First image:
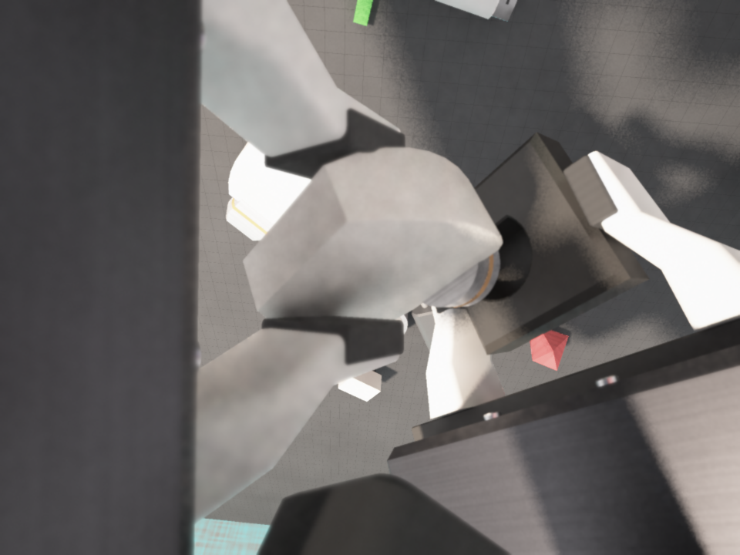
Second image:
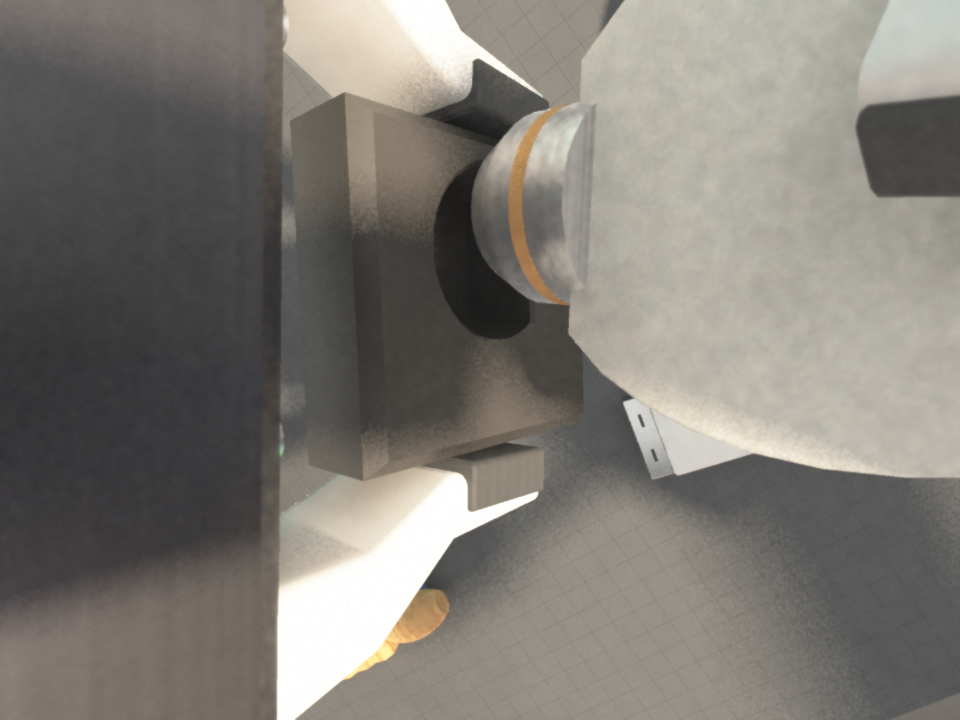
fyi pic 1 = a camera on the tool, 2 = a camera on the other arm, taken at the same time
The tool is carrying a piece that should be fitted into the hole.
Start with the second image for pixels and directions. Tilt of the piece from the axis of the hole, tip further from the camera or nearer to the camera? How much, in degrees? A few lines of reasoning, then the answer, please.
If it were straight, the piece would be seen about 52° from end-on
It's seen about 49° from end-on
Its back end leans 52 - 49 = 3° nearer to the camera, so its tip points further from the camera
Answer: Further, 3°

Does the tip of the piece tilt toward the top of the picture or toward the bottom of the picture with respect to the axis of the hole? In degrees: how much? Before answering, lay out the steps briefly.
Tip at (520, 212)
30 mm back along its center line: (714, 198)
If it were straight, that would be at (718, 173)
The difference has a component of 24.3 px toward the bottom of the picture
At about 8.81 px/mm, that's 24.3 / 8.81 = 2.8 mm
Its back end leans asin(2.8 / 30) = 5° that way, so its tip points toward the top of the picture
Answer: Up, 5°

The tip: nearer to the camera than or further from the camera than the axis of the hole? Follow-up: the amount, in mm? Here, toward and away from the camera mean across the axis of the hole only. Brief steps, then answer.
The second image: tip at (520, 212), hole at (500, 253)
The first image: tip at (470, 265), hole at (491, 257)
Let g be the gap along the axis, d the offset away from the second image's camera, and s the offset downward in the second image
s ≈ -5.6 mm
In the second image it looks 3.8 mm out along the axis: 0.76 g + 0.65 d + 0.03 s = 3.8
In the first image it looks 3.1 mm across the axis (down is positive): -0.67 d - 0.74 s = 3.1
Solving: g = 3.9 mm, d = 1.6 mm
Answer: Further, 1.6 mm

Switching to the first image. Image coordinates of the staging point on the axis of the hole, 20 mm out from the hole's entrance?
(450, 254)

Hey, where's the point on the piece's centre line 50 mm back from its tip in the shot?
(360, 252)

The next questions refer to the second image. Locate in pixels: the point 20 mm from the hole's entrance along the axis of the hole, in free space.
(612, 237)

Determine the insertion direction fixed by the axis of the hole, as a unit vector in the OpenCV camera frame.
[-0.73, -0.02, 0.69]

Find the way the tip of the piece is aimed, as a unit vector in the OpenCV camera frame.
[-0.71, -0.12, 0.70]

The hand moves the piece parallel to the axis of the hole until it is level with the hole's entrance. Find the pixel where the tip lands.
(501, 216)

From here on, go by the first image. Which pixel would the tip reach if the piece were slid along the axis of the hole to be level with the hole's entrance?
(477, 265)
